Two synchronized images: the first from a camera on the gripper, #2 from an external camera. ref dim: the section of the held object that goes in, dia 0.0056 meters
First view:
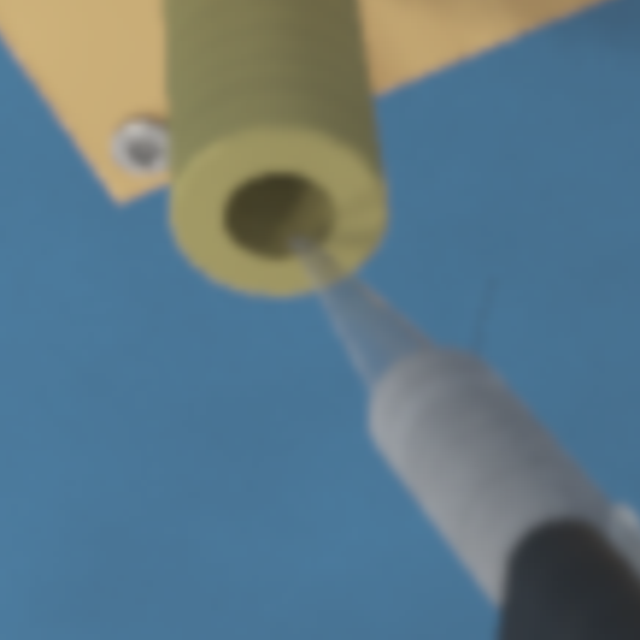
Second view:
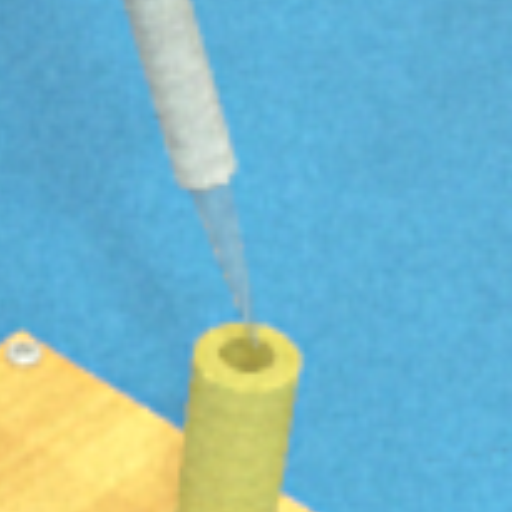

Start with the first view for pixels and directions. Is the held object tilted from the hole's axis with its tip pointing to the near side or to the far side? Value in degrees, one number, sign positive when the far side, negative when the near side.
+15
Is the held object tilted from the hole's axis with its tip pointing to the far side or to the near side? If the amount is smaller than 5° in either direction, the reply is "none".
Far side
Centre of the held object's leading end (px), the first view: [299, 240]
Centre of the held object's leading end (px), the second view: [256, 344]
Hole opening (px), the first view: [279, 216]
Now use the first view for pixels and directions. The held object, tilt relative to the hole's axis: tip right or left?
Left
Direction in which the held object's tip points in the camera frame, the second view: [0.32, 0.77, 0.55]
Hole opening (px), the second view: [247, 354]
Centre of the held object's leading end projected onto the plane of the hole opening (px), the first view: [298, 237]
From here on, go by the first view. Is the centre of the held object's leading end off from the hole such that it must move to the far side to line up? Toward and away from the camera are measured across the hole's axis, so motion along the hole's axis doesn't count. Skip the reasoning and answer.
No
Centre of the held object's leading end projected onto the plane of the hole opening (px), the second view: [255, 345]
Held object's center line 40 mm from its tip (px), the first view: [518, 509]
